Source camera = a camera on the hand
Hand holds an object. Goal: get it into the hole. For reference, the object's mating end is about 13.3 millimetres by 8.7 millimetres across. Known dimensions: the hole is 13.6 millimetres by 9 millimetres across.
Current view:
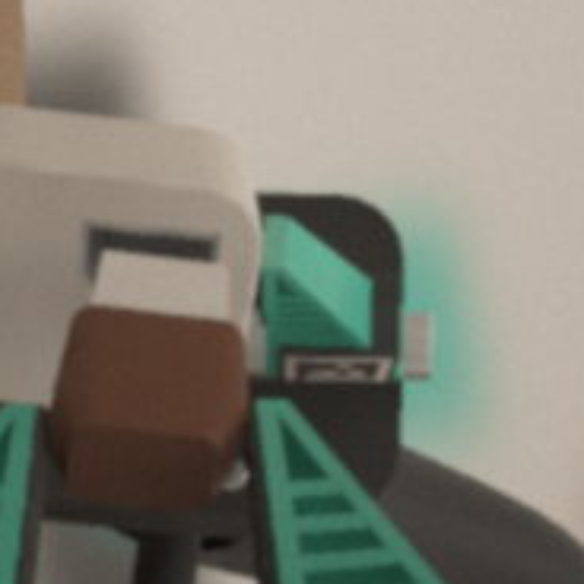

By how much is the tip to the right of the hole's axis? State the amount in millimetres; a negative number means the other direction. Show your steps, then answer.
Tip at [160, 292], hole at [146, 269]
Gap along the axis ≈ 3.2 mm
Pushed straight in, it lands at [160, 278]
Its miss has a component of 14.4 px to the right
Scale that way ≈ 9.04 px/mm
Offset = 14.4 / 9.04 = 1.6 mm
Answer: 1.6
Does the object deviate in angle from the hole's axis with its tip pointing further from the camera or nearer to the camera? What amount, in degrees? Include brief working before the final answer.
Tip at [160, 292]
30 mm back along its center line: [143, 453]
If it were straight, that would be at [156, 462]
The difference has a component of 8.6 px nearer to the camera
At about 9.13 px/mm, that's 8.6 / 9.13 = 0.9 mm
Its back end leans asin(0.9 / 30) = 2° that way, so its tip points further from the camera
Answer: further, 2°
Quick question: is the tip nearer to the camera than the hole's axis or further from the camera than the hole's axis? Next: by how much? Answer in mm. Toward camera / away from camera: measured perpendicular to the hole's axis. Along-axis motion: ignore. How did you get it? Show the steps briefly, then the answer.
Tip at [160, 292], hole at [146, 269]
Gap along the axis ≈ 3.2 mm
Pushed straight in, it lands at [160, 278]
Its miss has a component of 8.8 px further from the camera
Scale that way ≈ 7.84 px/mm
Offset = 8.8 / 7.84 = 1.1 mm
Answer: further, 1.1 mm
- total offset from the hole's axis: 2.0 mm
